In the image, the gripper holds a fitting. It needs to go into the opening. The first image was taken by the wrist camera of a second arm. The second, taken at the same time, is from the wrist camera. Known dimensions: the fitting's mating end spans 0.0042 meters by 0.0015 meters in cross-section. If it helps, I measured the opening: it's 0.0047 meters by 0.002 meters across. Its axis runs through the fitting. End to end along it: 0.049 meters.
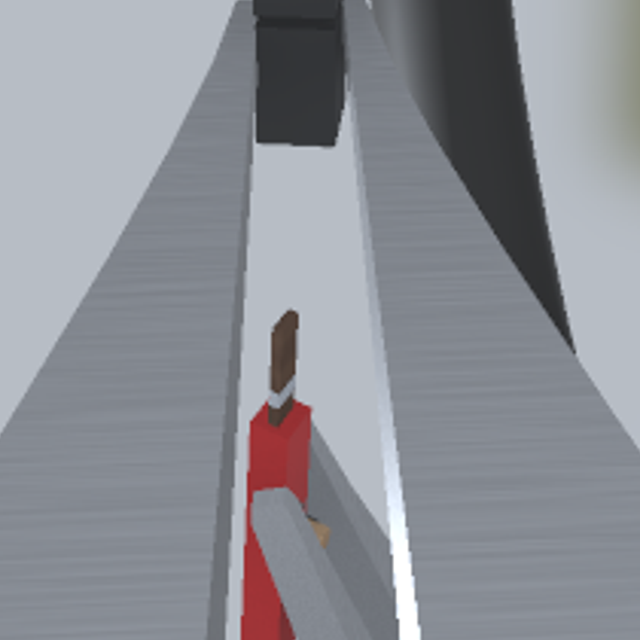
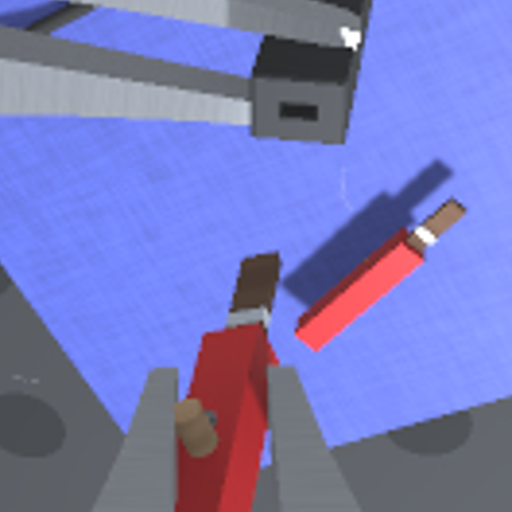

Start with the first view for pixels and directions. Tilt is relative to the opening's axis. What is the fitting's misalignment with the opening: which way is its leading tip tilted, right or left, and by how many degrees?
Right, 3 degrees

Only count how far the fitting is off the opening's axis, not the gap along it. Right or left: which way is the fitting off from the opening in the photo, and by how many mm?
Left, 2.5 mm
